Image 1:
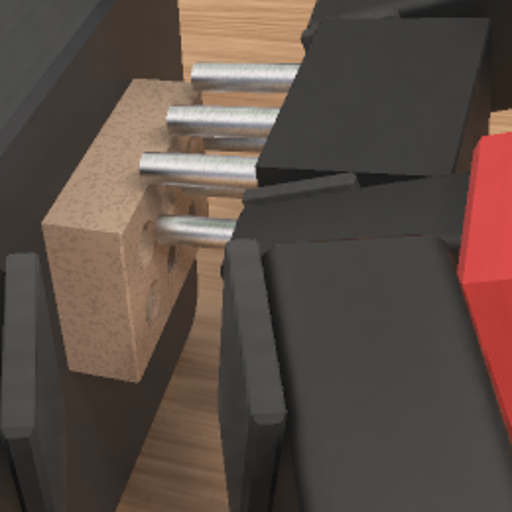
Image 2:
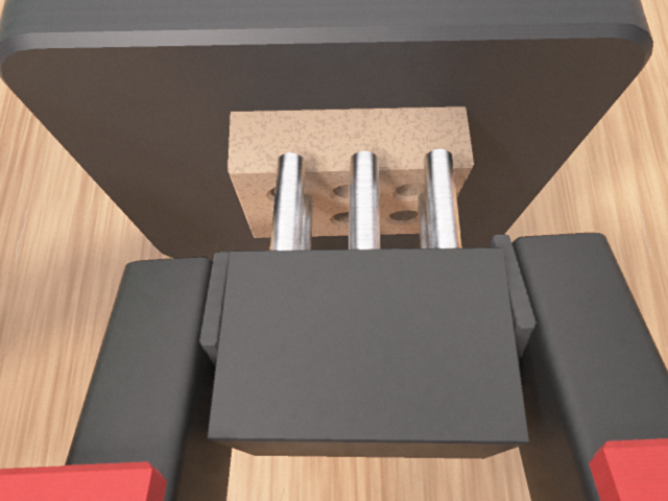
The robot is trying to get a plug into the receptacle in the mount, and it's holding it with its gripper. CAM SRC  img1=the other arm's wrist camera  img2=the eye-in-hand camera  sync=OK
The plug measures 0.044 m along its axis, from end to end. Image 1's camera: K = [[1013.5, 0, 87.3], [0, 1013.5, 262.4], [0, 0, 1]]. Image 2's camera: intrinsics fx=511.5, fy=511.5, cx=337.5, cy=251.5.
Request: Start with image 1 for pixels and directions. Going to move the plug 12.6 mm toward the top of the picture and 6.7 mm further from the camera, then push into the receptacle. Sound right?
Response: No. That move goes the wrong way. Tilt the plug's back end 2.5 degrees toward the bottom of the picture and 5.6 degrees further from the camera, pivoting on its tip. Turn it 4.2 degrees clockwise, as seen from its back end. Move the plug 12.6 mm toward the bottom of the picture and 6.7 mm further from the camera. Then slide it straight in.
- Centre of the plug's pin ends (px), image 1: [179, 151]
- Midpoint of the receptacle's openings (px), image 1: [171, 228]
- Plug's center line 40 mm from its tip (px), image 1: [442, 163]
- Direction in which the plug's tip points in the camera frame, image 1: [-0.89, -0.09, 0.44]
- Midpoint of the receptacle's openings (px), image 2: [348, 207]
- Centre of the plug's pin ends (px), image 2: [364, 180]
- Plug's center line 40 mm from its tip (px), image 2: [366, 419]
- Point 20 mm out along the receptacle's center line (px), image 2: [353, 304]
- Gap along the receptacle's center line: 1.5 mm
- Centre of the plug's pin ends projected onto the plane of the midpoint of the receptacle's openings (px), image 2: [364, 172]
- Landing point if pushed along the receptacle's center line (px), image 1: [169, 150]
